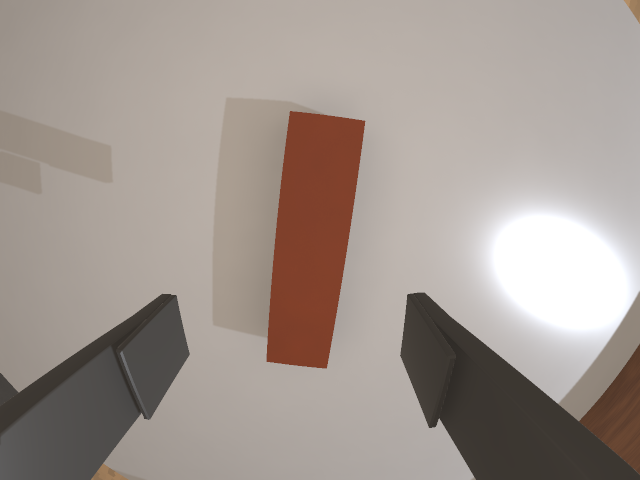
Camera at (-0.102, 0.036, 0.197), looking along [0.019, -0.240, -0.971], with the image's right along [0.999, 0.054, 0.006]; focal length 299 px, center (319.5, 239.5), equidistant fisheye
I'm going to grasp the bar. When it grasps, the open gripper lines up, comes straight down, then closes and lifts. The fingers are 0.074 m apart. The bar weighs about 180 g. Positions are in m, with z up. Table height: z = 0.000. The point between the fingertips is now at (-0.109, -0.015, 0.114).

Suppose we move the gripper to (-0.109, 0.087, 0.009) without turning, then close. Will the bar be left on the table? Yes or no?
Yes
